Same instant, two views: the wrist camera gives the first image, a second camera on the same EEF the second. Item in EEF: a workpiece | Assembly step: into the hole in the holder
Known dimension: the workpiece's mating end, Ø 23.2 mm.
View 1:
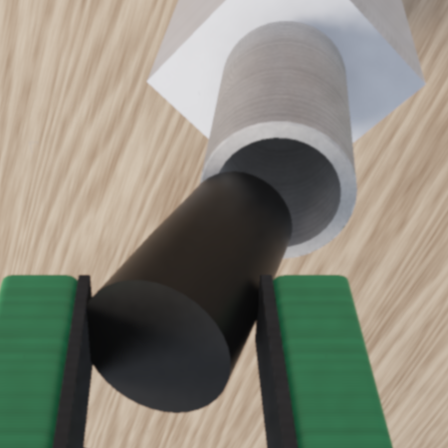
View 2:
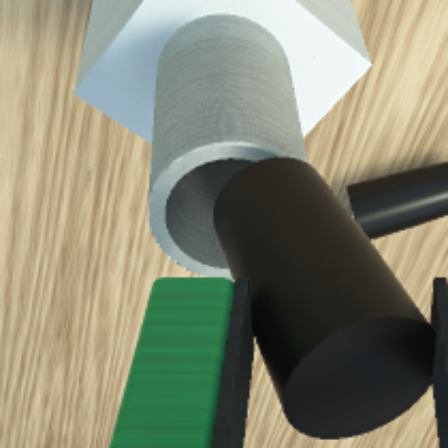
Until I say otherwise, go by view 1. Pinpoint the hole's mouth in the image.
(277, 195)

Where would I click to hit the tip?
(239, 221)

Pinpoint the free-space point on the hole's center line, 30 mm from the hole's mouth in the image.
(271, 287)

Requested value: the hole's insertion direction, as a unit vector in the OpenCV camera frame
[0.13, -0.62, 0.78]

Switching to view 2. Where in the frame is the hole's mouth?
(232, 216)

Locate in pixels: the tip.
(270, 208)

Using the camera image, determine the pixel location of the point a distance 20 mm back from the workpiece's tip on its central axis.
(309, 280)

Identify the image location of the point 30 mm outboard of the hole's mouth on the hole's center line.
(239, 327)

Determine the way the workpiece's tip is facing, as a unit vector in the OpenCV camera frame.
[-0.36, -0.66, 0.66]

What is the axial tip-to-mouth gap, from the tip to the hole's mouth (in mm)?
4.1 mm

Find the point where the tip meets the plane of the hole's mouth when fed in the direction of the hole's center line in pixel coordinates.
(269, 195)

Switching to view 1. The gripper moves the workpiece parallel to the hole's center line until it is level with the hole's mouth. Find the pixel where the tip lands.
(240, 210)

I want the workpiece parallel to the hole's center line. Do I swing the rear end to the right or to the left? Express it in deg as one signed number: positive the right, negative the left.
14

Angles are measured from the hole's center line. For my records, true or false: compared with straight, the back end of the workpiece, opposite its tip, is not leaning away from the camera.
True

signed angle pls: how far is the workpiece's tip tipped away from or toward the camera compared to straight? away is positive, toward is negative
+3°

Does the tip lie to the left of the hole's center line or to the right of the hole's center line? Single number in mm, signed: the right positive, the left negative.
-6.8

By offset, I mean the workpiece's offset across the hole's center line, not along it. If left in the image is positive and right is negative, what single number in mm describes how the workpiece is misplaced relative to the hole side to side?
+6.8 mm

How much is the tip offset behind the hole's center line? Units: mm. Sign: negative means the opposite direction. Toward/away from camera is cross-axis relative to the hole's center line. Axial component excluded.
4.1
